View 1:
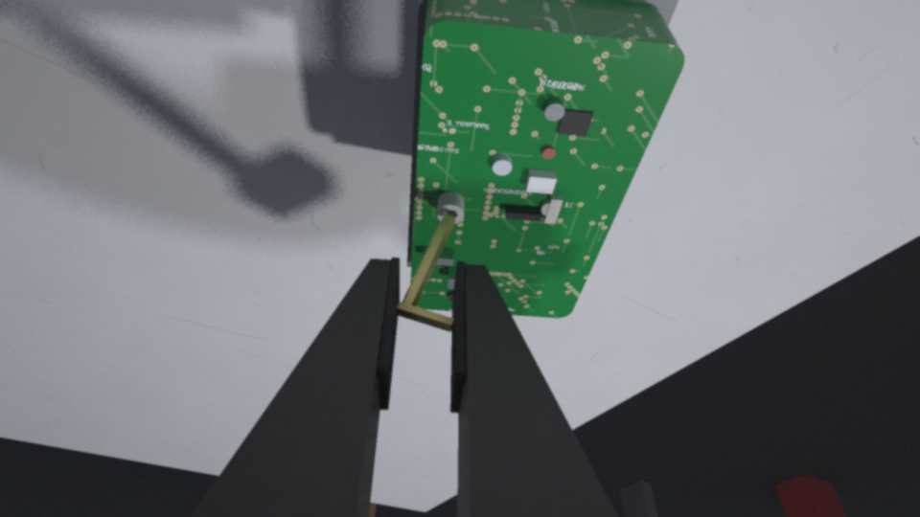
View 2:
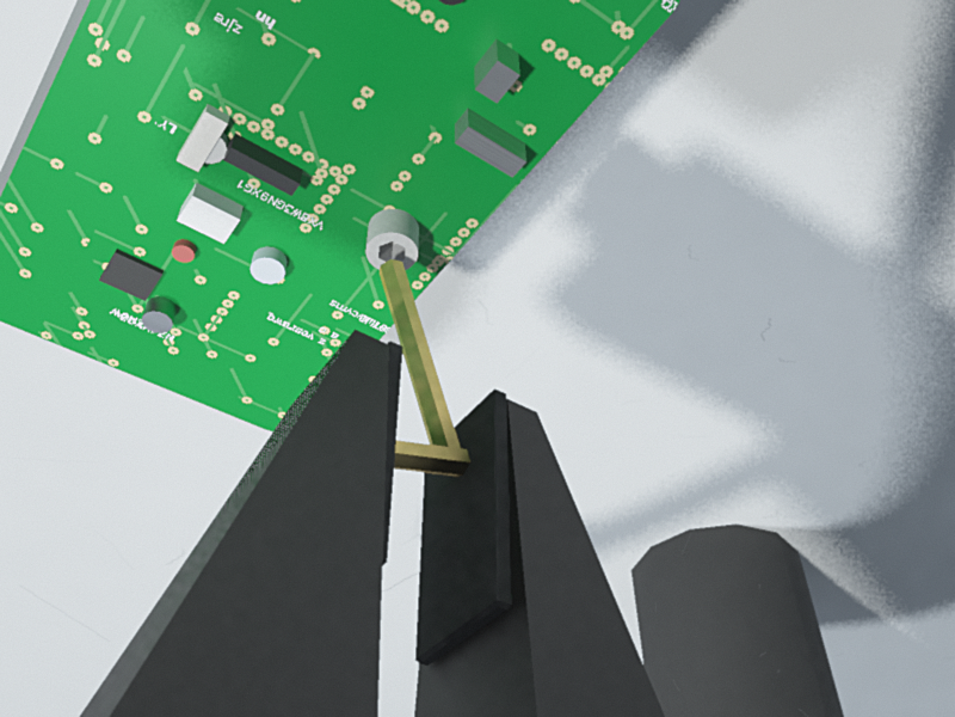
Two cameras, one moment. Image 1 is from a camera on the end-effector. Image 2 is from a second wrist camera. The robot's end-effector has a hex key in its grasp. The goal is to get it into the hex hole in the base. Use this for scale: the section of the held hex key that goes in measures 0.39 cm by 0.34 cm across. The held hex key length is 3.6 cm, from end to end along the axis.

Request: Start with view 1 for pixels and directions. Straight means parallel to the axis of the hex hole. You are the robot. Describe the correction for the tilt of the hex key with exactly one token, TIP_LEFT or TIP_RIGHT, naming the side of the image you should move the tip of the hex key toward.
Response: TIP_LEFT
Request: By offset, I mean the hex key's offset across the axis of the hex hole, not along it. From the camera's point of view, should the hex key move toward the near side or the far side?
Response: Toward the far side.
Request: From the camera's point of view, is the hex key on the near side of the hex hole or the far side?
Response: The near side.
